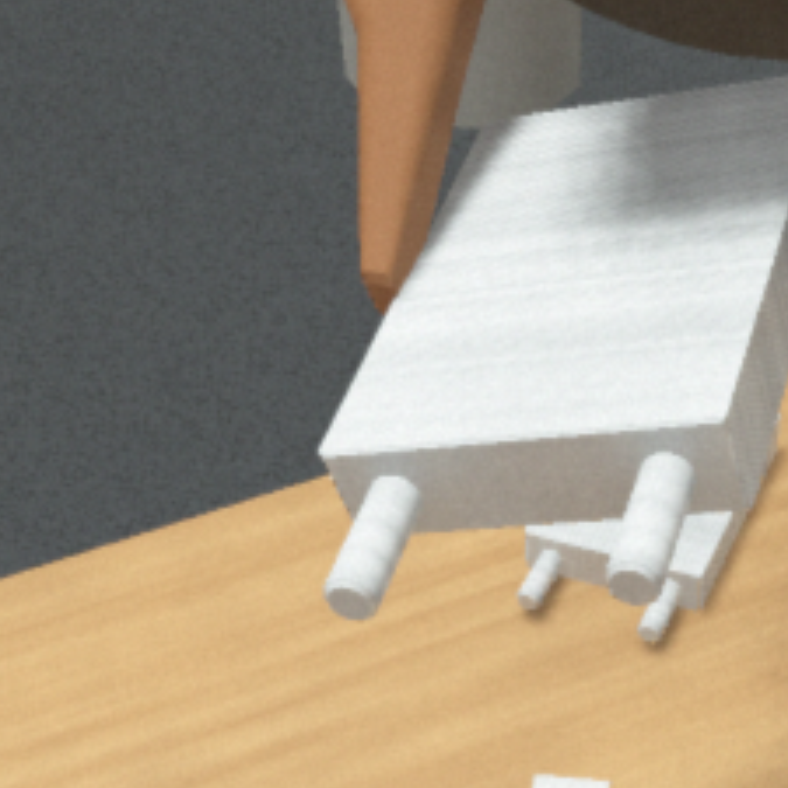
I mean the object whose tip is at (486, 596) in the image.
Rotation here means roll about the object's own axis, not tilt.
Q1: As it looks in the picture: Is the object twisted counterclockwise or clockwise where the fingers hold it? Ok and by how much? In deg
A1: counterclockwise, 17 degrees
